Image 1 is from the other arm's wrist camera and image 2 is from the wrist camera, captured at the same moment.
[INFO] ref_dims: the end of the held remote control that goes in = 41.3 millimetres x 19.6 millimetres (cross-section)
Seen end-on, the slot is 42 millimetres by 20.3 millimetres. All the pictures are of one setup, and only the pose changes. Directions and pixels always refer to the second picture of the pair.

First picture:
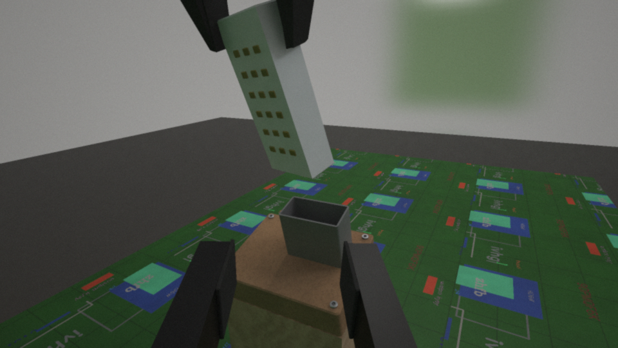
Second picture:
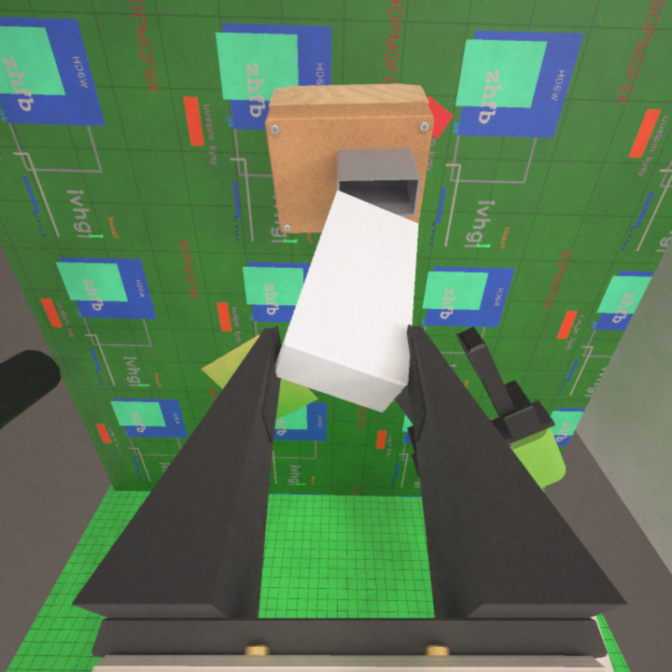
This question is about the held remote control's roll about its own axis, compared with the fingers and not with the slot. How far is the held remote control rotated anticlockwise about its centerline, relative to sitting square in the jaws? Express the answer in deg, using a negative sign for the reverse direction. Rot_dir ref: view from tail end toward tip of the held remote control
-20
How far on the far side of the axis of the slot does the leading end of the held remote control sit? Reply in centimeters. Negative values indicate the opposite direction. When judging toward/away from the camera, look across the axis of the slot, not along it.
-0.5
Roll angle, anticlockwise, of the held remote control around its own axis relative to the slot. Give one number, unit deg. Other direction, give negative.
-20
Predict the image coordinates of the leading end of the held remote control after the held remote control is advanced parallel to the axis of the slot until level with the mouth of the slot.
[367, 191]

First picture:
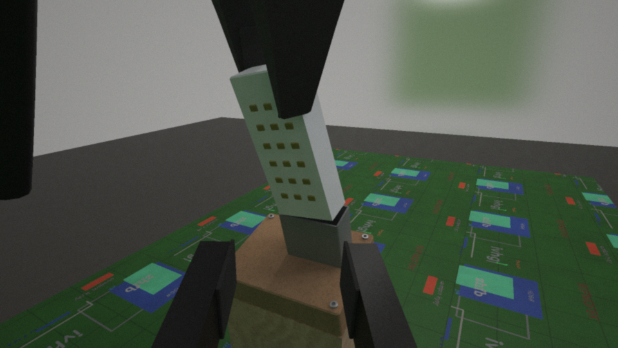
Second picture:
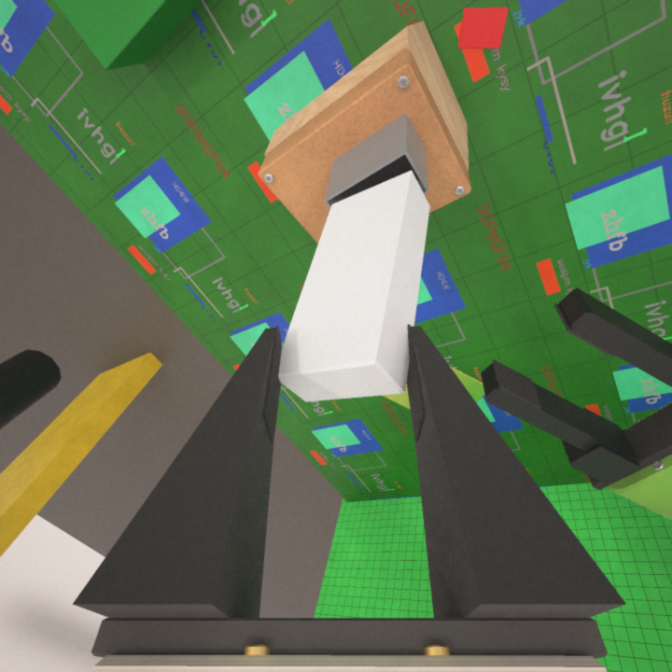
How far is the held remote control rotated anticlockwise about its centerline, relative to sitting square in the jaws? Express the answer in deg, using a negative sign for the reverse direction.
32
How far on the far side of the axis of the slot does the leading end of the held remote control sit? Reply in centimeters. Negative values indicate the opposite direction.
0.2
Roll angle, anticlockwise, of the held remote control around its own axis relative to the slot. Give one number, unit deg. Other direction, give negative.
-3
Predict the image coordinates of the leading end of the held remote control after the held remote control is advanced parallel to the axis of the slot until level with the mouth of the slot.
[380, 200]

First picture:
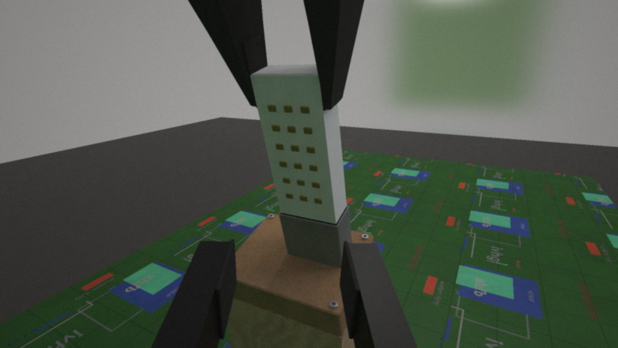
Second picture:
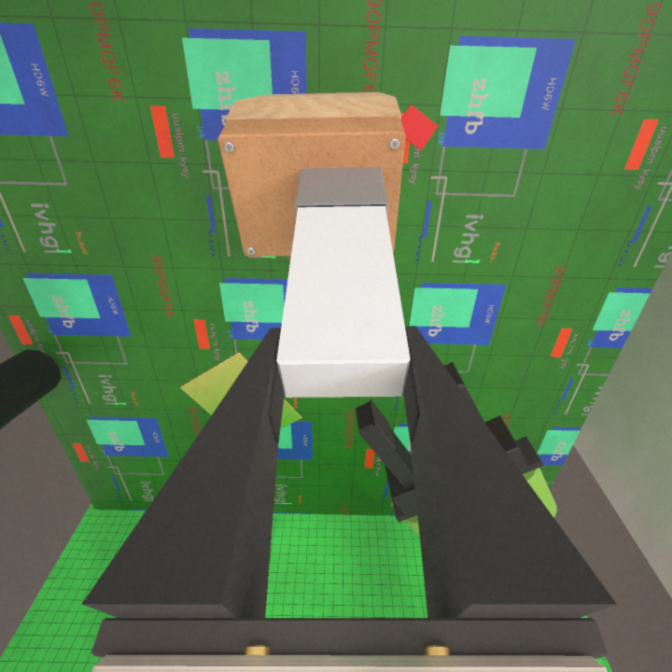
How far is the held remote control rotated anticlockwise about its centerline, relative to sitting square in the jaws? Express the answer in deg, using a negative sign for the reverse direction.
0
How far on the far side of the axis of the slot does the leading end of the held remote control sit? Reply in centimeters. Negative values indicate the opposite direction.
0.0
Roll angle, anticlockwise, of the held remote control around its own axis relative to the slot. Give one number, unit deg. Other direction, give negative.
0
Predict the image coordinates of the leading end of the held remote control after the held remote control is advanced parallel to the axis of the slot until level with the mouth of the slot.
[341, 224]

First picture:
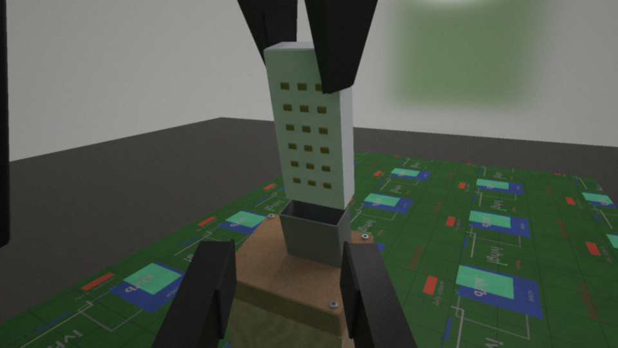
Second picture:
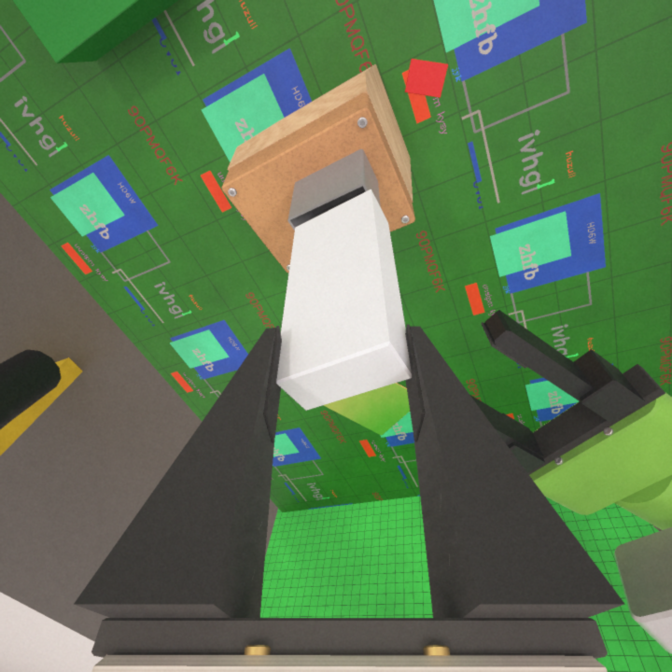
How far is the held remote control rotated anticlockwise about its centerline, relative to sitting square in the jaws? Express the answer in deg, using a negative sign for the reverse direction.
28
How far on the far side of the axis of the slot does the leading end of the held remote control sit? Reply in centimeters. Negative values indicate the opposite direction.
-0.5
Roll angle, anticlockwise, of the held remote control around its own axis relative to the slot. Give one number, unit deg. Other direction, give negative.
1
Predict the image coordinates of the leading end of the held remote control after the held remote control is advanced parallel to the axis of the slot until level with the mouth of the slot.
[341, 211]
